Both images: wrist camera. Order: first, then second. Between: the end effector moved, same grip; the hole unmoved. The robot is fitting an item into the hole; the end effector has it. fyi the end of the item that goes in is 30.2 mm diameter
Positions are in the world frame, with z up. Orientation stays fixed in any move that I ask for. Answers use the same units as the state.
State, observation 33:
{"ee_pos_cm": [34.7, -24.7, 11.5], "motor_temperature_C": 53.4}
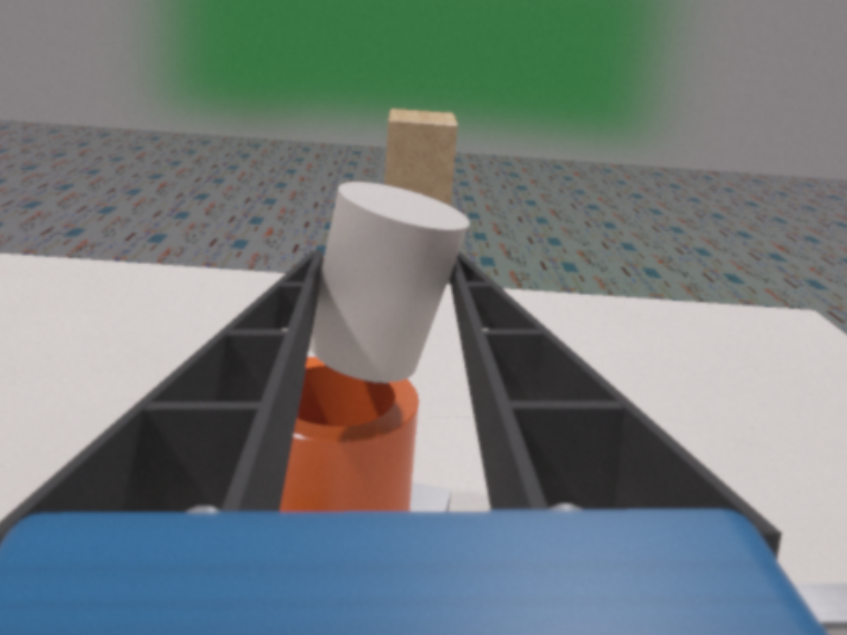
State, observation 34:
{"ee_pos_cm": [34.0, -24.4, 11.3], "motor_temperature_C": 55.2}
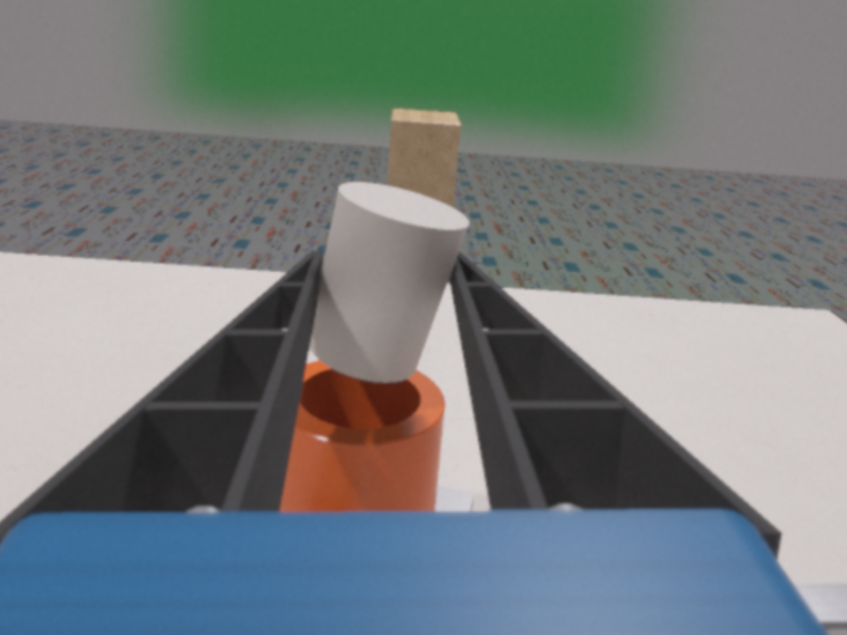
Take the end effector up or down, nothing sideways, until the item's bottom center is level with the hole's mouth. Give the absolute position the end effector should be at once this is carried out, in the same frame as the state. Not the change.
[34.0, -24.4, 10.2]

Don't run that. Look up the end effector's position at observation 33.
[34.7, -24.7, 11.5]

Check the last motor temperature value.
55.2 C

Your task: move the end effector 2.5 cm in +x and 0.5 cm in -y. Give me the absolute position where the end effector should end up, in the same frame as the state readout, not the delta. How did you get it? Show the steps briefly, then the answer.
Now at [34.0, -24.4, 11.3]
Move by [2.5, -0.5, 0.0]
x: 34.0 + 2.5 = 36.5
y: -24.4 - 0.5 = -24.9
z: 11.3 + 0.0 = 11.3
So: [36.5, -24.9, 11.3]
